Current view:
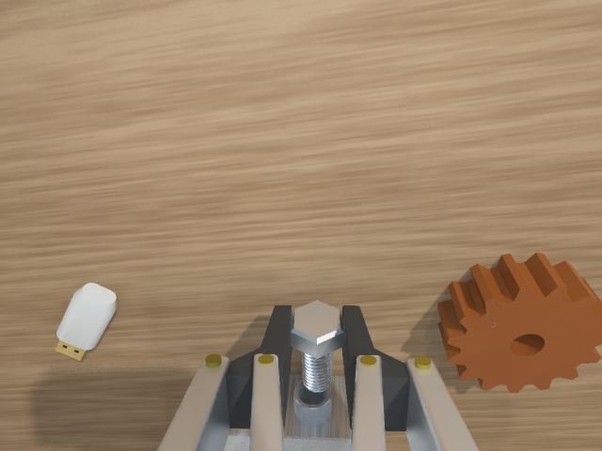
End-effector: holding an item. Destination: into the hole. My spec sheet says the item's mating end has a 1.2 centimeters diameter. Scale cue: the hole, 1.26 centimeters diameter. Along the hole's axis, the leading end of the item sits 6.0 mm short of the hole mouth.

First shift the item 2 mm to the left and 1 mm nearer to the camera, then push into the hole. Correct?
Yes. It's already straight, so go ahead.
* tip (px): (317, 380)
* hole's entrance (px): (312, 391)
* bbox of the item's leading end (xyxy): [303, 368, 331, 392]
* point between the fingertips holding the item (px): (317, 327)
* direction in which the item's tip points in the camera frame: [0.02, 0.83, 0.55]
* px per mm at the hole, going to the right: 2.4
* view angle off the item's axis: 37°
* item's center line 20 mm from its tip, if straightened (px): (317, 347)
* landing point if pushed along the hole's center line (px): (317, 389)
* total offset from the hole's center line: 2 mm
